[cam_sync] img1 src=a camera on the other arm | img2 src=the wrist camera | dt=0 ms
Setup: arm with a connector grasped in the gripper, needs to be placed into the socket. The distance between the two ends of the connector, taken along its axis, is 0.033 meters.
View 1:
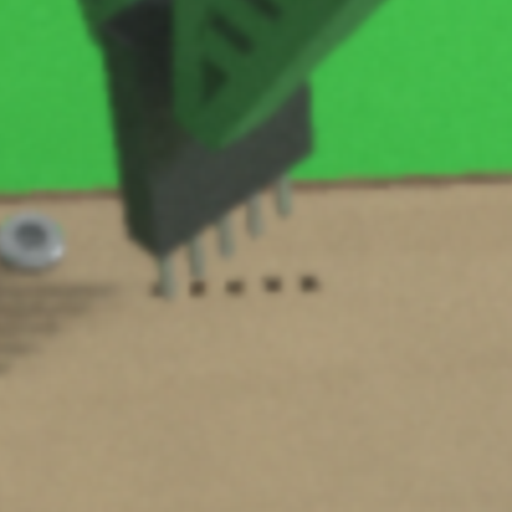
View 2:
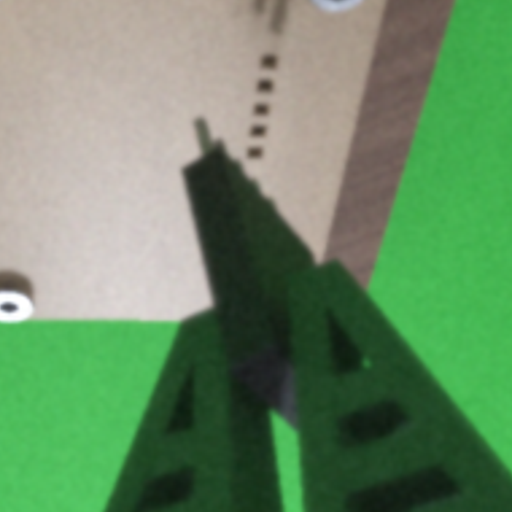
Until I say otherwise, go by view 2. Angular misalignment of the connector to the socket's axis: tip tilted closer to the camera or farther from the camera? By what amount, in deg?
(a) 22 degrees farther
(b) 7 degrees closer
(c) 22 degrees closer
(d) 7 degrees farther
d
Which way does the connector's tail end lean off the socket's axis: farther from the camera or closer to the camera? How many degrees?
closer, 7 degrees
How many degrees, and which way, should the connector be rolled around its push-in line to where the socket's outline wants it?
36° clockwise.
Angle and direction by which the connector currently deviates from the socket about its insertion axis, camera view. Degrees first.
36° counterclockwise
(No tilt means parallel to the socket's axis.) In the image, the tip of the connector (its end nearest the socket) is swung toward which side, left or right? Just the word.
left
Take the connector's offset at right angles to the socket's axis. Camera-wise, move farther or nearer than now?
Farther
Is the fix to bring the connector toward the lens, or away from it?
Away from the lens, 2.5 mm.
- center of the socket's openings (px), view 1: (234, 286)
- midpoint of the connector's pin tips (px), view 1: (226, 254)
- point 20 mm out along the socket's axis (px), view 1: (252, 148)
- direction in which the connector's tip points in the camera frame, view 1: [0.09, 0.63, 0.77]
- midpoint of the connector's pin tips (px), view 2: (235, 162)
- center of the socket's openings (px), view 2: (261, 109)
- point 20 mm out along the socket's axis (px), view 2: (277, 251)
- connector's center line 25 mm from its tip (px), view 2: (287, 342)
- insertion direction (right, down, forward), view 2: [-0.04, -0.78, 0.62]
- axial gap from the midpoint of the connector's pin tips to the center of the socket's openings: 9.8 mm
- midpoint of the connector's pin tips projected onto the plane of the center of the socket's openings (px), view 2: (229, 96)
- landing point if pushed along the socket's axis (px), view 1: (218, 318)
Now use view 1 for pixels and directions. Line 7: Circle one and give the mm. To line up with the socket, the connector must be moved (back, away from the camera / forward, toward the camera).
Back, away from the camera, 4.0 mm
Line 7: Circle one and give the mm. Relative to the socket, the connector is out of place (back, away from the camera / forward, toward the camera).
Forward, toward the camera, 4.0 mm
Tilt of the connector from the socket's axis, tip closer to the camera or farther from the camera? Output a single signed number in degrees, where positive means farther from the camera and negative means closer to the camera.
-5
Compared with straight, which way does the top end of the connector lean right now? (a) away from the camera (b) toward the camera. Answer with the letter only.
a
